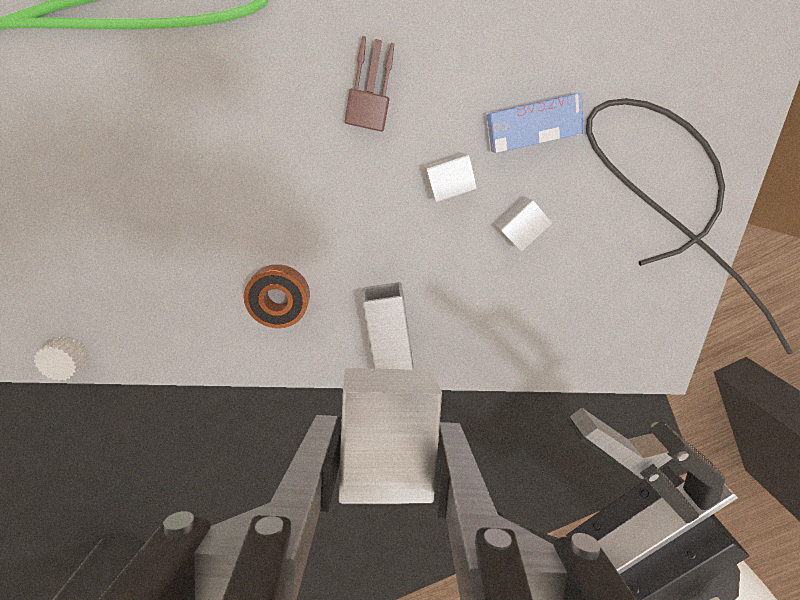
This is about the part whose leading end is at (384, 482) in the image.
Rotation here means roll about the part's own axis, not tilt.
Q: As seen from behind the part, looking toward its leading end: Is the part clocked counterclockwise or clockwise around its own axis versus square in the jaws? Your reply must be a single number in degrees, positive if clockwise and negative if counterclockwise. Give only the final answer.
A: -5
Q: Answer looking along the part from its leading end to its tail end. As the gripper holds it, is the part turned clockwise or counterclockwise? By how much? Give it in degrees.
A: Clockwise, 5°
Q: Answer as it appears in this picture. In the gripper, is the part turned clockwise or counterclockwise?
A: Counterclockwise
